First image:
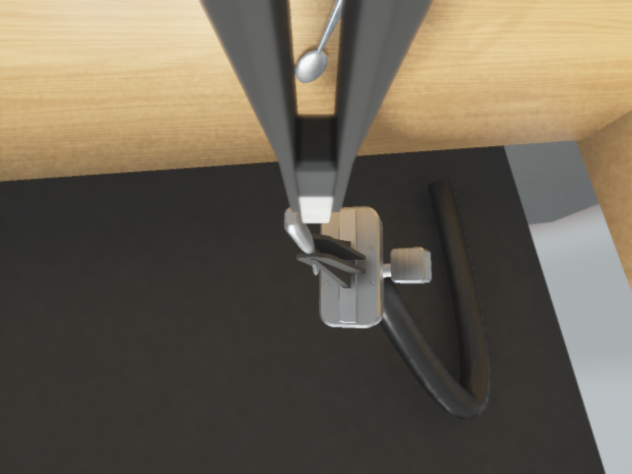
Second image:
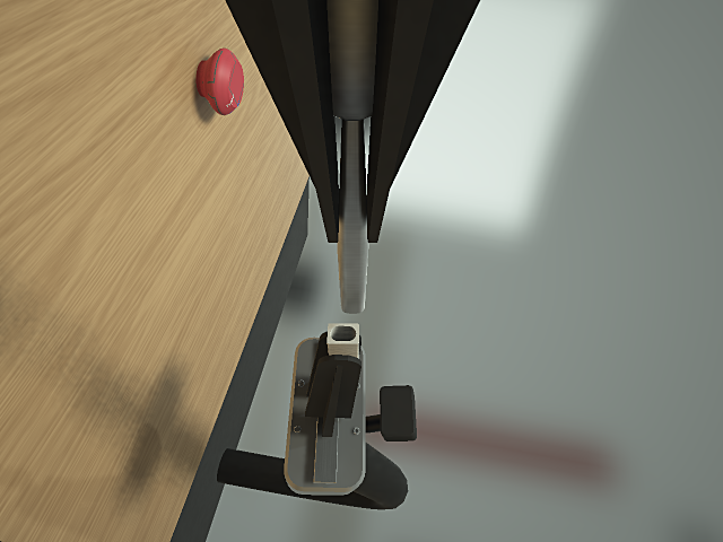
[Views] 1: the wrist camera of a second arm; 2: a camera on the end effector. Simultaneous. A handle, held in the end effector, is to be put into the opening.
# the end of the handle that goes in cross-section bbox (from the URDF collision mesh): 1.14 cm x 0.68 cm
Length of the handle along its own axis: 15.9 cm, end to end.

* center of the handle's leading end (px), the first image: [291, 217]

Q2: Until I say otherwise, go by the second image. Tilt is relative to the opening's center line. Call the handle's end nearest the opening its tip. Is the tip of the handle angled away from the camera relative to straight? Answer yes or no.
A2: yes

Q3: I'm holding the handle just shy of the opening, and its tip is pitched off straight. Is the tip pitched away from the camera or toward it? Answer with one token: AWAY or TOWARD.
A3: AWAY
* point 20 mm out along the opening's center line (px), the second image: [342, 315]
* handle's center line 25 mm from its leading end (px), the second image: [352, 287]
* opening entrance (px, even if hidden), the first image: [316, 204]
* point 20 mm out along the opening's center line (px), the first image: [316, 215]

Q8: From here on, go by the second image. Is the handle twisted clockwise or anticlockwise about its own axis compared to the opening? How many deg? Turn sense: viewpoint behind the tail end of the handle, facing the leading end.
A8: 1.0° anticlockwise

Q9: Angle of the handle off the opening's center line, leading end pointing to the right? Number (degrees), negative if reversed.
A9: +0.2

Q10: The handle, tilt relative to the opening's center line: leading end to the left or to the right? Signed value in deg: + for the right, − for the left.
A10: +0.2
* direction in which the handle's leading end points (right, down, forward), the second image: [-0.02, 0.46, 0.89]
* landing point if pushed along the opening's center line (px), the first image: [290, 215]
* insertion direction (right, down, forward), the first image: [0.00, -0.17, -0.98]

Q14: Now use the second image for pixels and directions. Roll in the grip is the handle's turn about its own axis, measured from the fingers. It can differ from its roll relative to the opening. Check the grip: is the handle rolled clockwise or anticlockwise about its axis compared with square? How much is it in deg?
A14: 0.0°
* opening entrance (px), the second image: [343, 333]
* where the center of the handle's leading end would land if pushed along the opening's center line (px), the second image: [352, 314]
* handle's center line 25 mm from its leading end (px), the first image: [298, 229]
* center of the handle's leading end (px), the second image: [352, 309]

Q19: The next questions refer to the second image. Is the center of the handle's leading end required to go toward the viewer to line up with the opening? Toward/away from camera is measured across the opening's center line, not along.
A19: yes

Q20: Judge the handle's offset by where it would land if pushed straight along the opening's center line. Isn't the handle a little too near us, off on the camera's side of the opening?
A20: No
